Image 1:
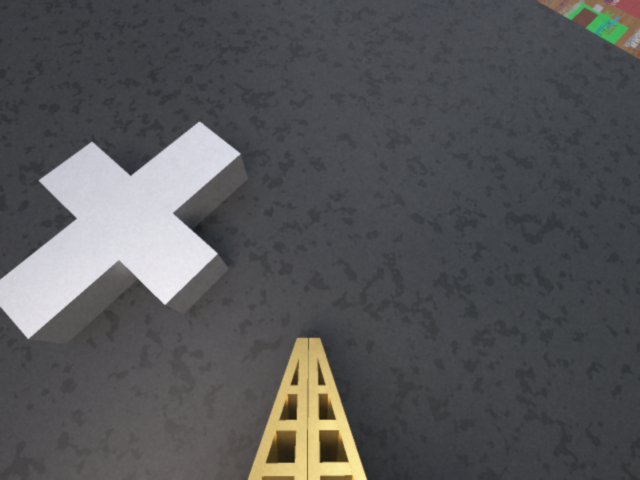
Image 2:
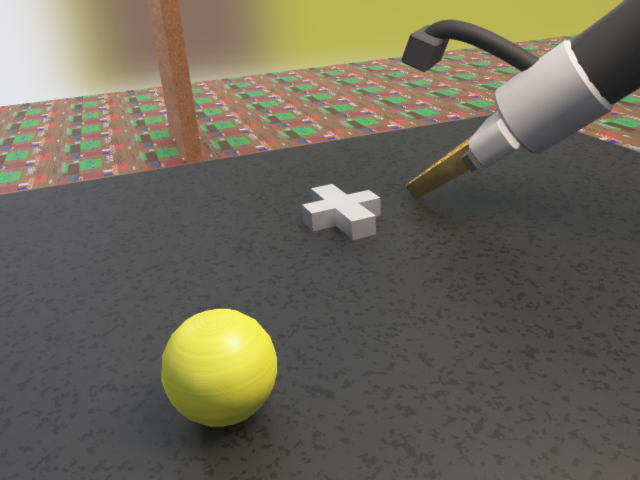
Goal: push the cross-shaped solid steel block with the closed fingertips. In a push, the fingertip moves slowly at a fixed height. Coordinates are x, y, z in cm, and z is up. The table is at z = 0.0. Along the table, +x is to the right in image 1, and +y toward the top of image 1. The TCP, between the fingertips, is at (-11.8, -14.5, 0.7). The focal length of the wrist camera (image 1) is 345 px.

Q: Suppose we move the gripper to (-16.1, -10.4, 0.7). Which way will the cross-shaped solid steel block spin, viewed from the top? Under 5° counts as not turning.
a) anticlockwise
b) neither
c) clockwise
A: a

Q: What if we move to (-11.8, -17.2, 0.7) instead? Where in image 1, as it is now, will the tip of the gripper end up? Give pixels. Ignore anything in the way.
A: (307, 459)

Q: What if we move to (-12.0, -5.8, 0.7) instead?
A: (305, 122)
